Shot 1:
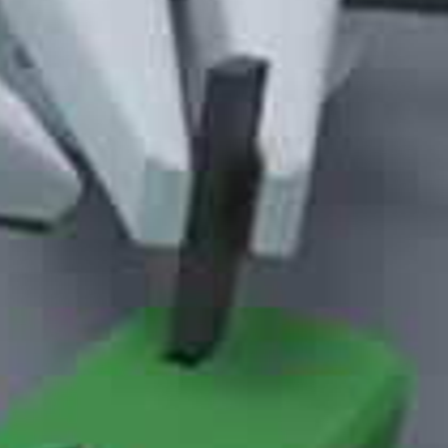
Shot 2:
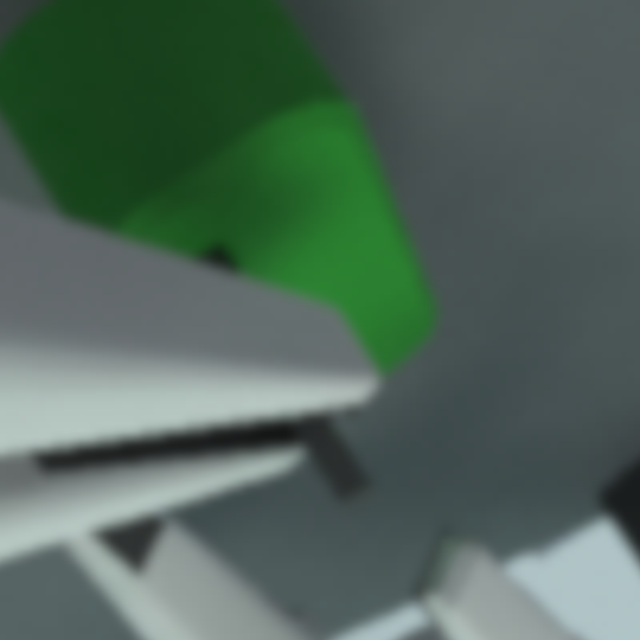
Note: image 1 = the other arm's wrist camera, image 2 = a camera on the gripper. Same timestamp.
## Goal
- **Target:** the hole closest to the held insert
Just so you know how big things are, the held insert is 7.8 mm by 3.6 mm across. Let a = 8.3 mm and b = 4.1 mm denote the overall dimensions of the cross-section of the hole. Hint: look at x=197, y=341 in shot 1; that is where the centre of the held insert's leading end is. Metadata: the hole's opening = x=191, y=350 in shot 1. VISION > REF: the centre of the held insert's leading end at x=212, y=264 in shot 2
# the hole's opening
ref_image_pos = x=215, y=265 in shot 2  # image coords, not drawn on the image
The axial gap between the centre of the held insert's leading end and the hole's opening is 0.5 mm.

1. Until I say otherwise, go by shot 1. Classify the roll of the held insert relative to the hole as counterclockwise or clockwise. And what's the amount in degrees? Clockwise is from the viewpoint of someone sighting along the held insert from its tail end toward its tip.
Unclear from this view: somewhere between 23° clockwise and 5° counterclockwise. A closer look or another angle would help.
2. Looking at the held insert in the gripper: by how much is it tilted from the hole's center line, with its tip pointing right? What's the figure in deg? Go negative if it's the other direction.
0
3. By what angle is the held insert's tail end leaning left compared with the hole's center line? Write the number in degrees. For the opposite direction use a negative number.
0
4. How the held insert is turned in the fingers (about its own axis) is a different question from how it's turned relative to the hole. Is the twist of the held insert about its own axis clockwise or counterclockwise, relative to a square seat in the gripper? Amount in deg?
Hard to tell from this view: probably between 51° clockwise and 23° clockwise. A closer look or another angle would help.
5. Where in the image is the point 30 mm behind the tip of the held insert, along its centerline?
x=238, y=70
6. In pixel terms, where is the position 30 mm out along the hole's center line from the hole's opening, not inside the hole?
x=230, y=82
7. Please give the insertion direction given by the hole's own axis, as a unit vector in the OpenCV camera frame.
[-0.03, 0.87, 0.48]
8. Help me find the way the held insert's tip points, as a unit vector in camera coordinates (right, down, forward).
[-0.04, 0.89, 0.45]
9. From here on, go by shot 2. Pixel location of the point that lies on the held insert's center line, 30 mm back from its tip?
x=357, y=495
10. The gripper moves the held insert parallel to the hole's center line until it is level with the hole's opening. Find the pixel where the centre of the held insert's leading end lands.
x=210, y=261
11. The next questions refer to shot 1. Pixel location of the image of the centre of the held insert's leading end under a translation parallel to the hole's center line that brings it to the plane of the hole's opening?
x=196, y=345
